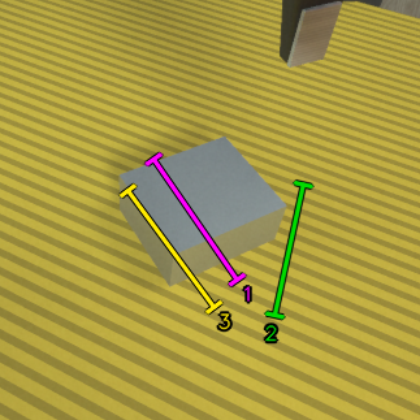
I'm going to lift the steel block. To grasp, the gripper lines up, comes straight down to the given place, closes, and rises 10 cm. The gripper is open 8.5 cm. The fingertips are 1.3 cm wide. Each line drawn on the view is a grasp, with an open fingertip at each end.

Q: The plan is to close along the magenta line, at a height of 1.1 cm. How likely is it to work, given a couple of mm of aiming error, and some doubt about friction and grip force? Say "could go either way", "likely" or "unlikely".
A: likely
